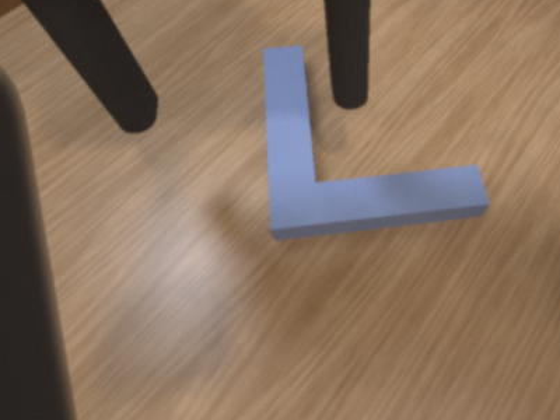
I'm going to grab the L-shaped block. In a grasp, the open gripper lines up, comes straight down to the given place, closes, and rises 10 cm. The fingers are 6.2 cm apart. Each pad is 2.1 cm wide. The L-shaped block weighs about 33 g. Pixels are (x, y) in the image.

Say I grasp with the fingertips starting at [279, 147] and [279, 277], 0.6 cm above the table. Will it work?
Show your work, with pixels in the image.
Way in: a finger hits the L-shaped block at [300, 128].
Answer: No
